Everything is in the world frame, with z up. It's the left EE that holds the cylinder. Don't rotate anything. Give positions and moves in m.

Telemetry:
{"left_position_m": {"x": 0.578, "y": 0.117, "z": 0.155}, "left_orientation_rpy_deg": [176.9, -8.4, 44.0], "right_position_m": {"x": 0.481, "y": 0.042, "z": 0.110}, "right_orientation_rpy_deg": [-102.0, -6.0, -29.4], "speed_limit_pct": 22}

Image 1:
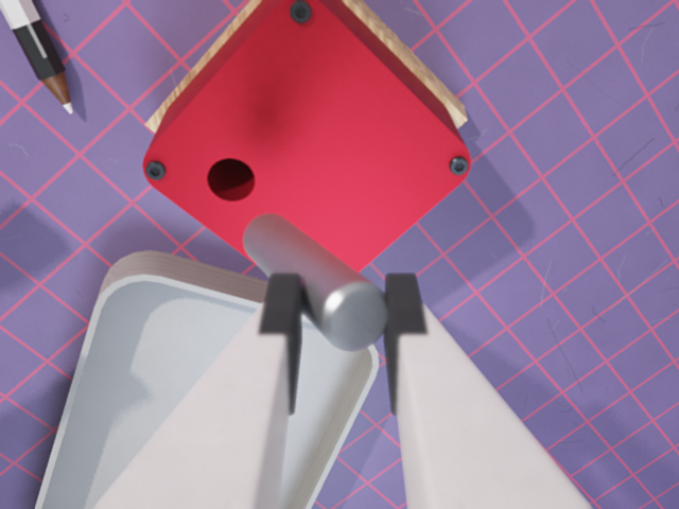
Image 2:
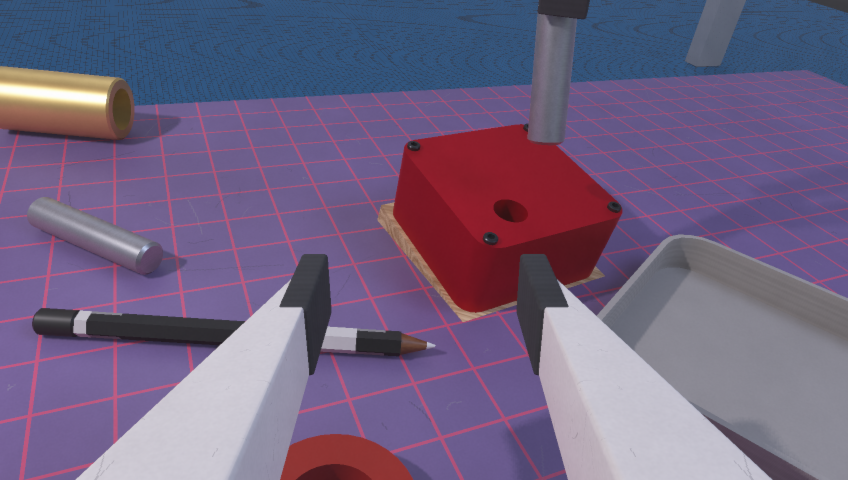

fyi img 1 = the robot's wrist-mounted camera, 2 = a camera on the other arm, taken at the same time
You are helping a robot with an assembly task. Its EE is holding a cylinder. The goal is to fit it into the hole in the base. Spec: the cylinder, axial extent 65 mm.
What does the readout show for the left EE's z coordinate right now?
0.155 m
